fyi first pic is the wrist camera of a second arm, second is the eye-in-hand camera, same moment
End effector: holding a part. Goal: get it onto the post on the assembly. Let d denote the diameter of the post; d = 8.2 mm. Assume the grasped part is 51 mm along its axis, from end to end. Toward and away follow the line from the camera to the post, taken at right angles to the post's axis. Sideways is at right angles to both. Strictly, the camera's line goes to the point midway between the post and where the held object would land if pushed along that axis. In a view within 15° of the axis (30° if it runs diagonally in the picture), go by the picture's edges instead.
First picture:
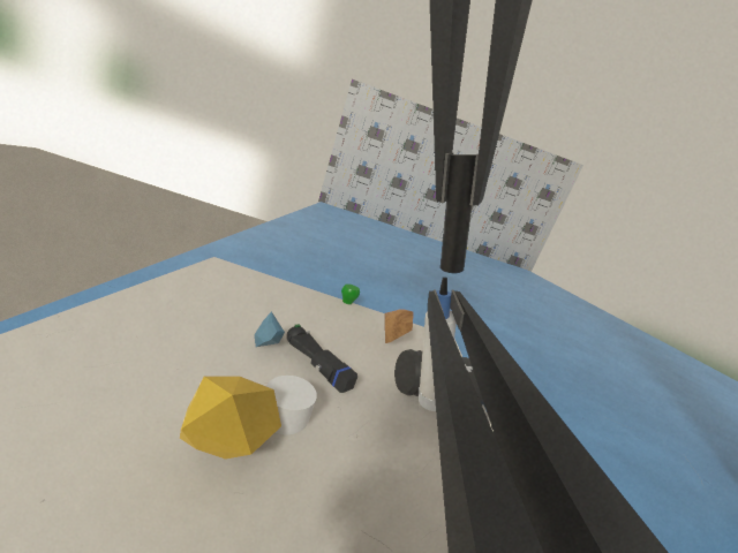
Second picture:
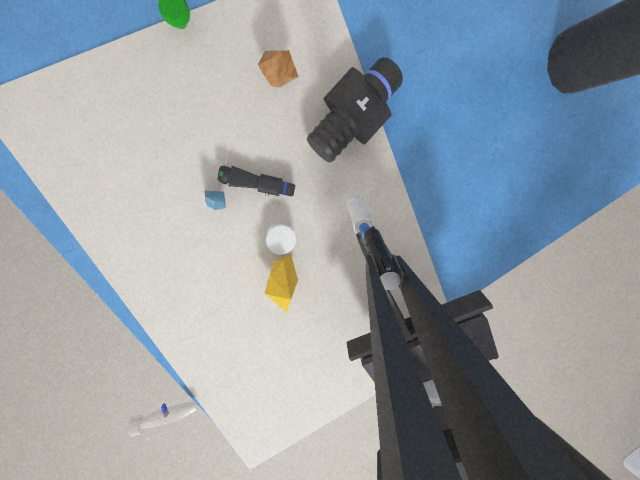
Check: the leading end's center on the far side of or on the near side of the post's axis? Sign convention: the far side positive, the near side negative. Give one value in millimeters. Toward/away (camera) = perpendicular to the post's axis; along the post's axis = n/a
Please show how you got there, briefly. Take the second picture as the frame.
The second picture: leading end at (372, 235), post at (368, 240)
The first picture: leading end at (451, 268), post at (444, 277)
Let g be the gap along the axis, d the offset away from the second picture's camera, and s the offset to the right in the second picture
s ≈ 3.4 mm
In the second picture it looks -2.2 mm out along the axis: 0.49 g + 0.87 d - 0.02 s = -2.2
In the first picture it looks 4.6 mm out along the axis: 0.91 g - 0.4 d + 0.06 s = 4.6
Solving: g = 3.0 mm, d = -4.1 mm
So: -4.1
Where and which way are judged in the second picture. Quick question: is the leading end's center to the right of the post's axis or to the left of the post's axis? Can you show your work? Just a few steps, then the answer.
Leading end at (372, 235), post at (368, 240)
Gap along the axis ≈ 3.0 mm
Pushed straight on, it lands at (371, 233)
Its miss has a component of 5.0 px right
Scale that way ≈ 1.49 px/mm
Offset = 5.0 / 1.49 = 3.4 mm
So: Right
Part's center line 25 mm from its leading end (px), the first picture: (457, 217)
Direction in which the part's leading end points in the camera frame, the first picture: [0.01, 0.91, 0.41]
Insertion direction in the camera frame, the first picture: [0.01, 0.91, 0.41]
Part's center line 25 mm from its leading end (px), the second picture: (379, 254)
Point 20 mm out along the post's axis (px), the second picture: (373, 255)
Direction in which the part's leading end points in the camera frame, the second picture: [0.00, -0.46, 0.89]
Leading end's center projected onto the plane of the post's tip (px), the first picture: (451, 274)
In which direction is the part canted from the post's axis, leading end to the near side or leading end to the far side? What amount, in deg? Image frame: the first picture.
0 degrees
